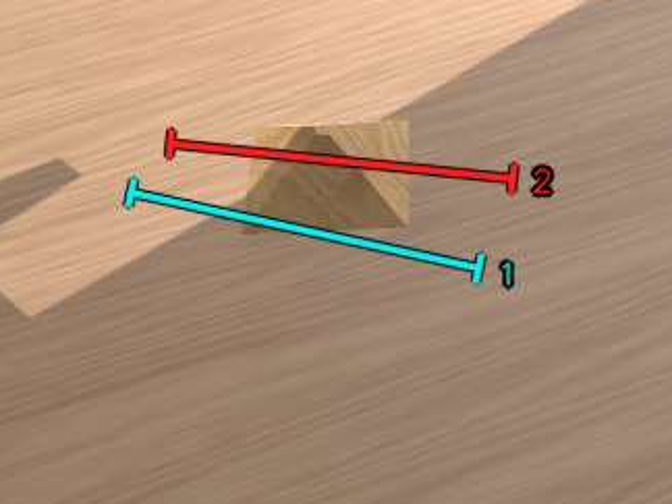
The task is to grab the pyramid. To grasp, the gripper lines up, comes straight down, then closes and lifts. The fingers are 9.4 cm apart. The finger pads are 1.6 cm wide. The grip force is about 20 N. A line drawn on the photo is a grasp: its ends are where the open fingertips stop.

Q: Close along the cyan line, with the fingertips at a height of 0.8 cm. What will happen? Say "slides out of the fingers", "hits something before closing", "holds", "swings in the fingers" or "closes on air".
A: closes on air
